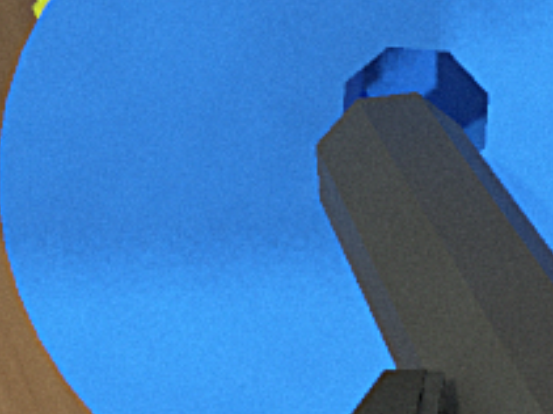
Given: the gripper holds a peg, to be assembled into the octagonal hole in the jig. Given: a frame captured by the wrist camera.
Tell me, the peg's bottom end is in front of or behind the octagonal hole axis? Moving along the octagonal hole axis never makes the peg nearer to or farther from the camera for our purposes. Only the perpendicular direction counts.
behind
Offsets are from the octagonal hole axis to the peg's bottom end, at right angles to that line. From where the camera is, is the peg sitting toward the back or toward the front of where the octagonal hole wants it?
back
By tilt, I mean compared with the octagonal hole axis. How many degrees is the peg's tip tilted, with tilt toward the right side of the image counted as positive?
-19.6°
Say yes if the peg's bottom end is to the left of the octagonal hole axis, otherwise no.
yes
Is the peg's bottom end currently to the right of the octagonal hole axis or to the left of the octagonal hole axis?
left
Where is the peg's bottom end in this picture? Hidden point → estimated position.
(388, 159)
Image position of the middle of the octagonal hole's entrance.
(415, 115)
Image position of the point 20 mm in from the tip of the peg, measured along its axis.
(438, 243)
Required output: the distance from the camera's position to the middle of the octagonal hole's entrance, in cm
15.9 cm
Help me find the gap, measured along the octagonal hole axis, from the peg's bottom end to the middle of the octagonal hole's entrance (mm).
10.9
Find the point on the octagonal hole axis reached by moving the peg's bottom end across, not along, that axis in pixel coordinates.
(404, 154)
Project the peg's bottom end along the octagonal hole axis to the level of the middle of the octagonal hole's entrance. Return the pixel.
(400, 120)
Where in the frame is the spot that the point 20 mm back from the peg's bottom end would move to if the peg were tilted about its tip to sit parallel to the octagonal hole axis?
(362, 246)
